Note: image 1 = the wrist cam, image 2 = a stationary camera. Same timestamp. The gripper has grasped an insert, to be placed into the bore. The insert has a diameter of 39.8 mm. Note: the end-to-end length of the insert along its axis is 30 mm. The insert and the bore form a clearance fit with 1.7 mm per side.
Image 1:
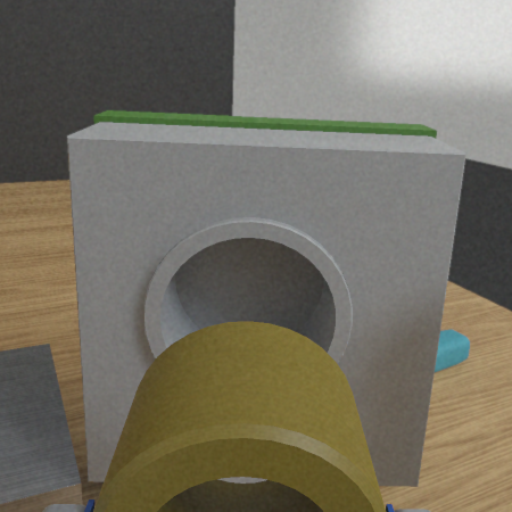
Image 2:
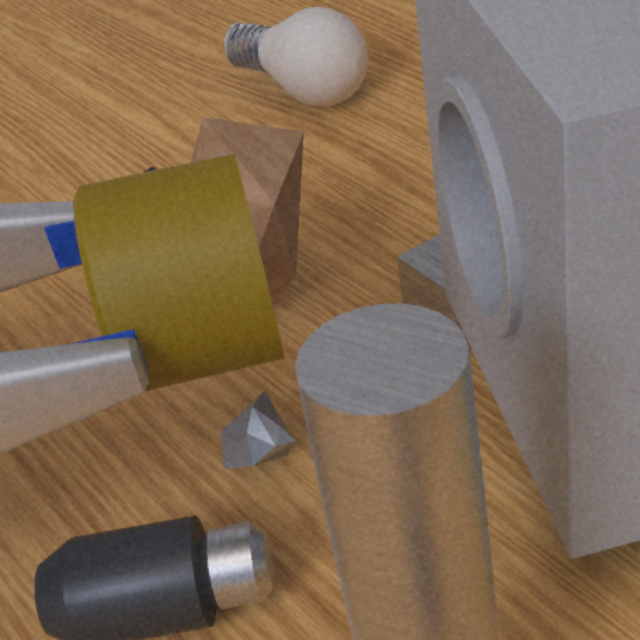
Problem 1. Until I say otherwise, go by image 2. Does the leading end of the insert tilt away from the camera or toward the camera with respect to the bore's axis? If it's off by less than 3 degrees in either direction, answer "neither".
neither
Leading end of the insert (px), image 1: (244, 422)
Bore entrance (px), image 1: (248, 321)
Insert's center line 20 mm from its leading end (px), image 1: (242, 505)
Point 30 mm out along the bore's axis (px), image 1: (246, 387)
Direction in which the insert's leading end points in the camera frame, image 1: [-0.03, -0.30, 0.95]
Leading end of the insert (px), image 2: (259, 257)
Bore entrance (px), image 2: (468, 211)
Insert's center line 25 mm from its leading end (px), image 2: (128, 286)
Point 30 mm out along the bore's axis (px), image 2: (319, 244)
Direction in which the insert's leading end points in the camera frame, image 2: [0.96, -0.24, 0.15]
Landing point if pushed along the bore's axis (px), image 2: (468, 211)
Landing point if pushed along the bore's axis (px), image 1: (248, 320)
